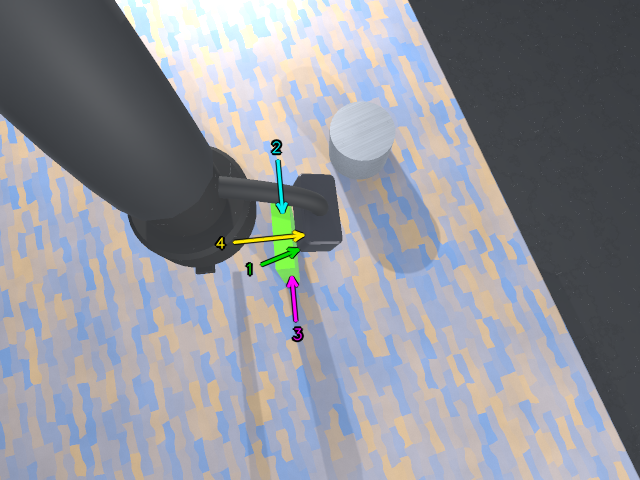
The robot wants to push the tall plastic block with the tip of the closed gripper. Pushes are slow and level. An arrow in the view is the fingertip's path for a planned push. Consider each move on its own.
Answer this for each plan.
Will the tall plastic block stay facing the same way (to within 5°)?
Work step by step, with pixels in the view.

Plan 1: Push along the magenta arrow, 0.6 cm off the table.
Center of mass: (286, 241)
Path: (295, 320) to (291, 277)
The line of the push goes through the center of mass.
That leaves almost no lever to turn it.
Answer: Yes.

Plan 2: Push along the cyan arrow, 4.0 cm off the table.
Center of mass: (286, 241)
Path: (278, 160) to (282, 211)
Looking along the push, its line passes 0.1 cm right of the center of mass.
That leaves almost no lever to turn it.
Answer: Yes.
